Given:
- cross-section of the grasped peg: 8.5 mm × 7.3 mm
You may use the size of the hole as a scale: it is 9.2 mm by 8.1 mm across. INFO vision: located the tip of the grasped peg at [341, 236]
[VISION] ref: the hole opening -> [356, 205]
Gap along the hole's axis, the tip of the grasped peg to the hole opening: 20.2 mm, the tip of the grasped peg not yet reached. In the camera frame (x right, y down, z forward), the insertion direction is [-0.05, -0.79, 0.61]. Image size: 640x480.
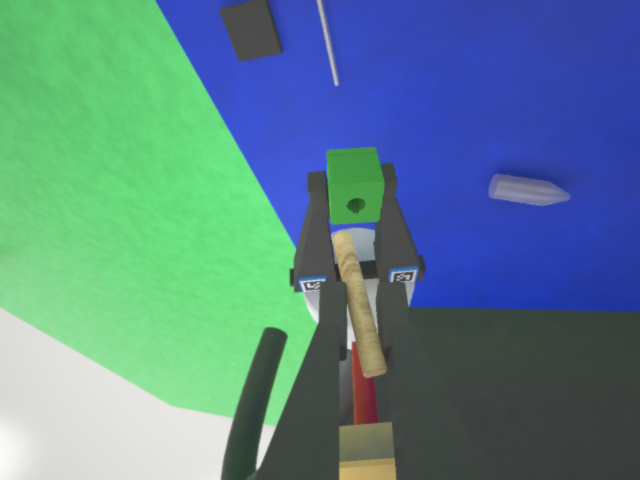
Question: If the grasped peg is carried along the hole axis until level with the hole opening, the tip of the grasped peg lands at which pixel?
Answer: [337, 198]

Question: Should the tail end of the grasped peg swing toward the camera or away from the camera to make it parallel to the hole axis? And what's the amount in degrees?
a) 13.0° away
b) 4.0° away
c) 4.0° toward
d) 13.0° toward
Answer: c

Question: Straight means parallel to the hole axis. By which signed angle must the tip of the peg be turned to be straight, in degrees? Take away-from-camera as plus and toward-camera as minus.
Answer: +4.0°

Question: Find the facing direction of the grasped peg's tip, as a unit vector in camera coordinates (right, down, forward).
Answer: [-0.16, -0.81, 0.56]

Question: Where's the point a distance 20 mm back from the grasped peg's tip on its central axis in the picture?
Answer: [353, 283]

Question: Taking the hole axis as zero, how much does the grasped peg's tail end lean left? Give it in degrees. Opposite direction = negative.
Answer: -5.9

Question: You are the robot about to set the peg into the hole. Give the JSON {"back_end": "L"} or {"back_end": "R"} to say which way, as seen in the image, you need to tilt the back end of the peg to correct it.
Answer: {"back_end": "L"}

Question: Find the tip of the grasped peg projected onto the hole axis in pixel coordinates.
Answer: [362, 242]

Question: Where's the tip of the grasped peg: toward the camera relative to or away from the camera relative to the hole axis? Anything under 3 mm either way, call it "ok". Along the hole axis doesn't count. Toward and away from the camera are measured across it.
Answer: Toward

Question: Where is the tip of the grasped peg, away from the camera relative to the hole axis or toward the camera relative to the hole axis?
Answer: Toward

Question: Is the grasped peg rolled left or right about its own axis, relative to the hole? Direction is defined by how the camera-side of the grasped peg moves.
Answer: Right

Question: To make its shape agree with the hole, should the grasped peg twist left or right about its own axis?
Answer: Left
